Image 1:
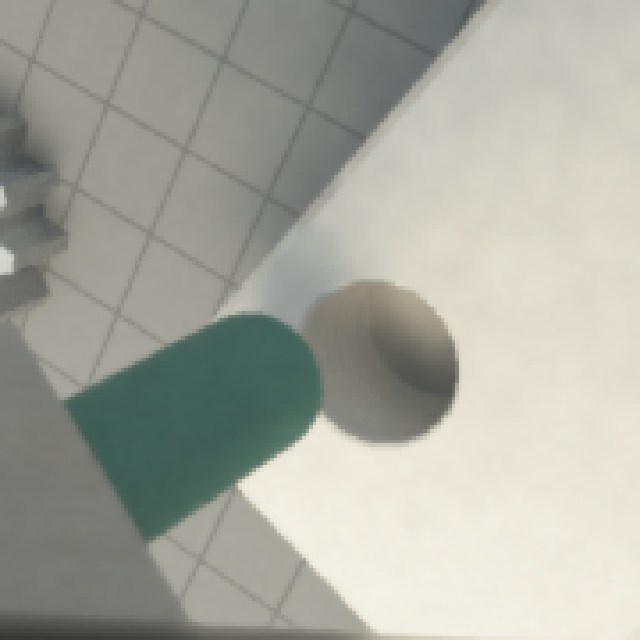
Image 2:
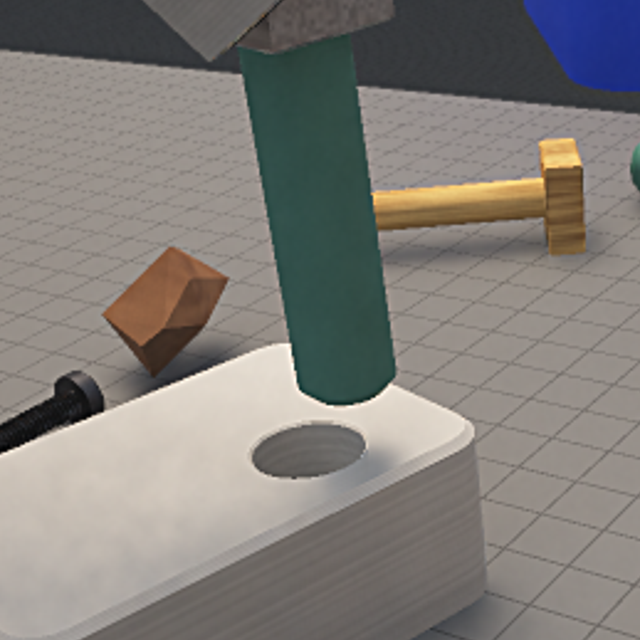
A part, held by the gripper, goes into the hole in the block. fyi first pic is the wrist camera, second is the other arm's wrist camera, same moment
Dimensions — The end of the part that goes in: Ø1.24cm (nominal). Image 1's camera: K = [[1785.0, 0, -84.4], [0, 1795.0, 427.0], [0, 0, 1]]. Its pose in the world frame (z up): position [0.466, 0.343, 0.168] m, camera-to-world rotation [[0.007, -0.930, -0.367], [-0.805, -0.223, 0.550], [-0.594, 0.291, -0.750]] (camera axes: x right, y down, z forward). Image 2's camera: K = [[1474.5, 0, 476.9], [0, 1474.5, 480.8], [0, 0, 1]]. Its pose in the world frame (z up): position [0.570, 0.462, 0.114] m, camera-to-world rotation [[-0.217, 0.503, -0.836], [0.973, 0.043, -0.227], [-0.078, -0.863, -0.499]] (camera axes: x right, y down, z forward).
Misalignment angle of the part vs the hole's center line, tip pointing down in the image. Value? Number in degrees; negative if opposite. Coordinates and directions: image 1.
1
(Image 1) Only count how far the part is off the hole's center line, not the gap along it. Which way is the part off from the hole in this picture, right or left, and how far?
Left, 6.5 mm
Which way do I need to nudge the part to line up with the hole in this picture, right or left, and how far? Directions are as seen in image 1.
Right, 6.5 mm
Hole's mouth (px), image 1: (374, 364)
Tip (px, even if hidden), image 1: (263, 377)
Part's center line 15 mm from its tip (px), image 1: (182, 426)
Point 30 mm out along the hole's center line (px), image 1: (215, 470)
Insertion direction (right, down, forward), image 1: [0.59, -0.29, 0.75]
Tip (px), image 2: (348, 389)
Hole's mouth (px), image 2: (308, 448)
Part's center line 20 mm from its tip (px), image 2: (325, 238)
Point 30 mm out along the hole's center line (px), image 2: (274, 226)
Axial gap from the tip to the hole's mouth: 8.6 mm
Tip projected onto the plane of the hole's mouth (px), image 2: (357, 449)
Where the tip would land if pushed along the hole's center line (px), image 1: (306, 351)
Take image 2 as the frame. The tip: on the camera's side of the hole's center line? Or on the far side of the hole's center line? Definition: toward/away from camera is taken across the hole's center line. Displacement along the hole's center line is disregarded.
Camera's side
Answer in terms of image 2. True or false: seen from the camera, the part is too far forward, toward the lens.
True
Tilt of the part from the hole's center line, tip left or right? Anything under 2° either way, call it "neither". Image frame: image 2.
neither
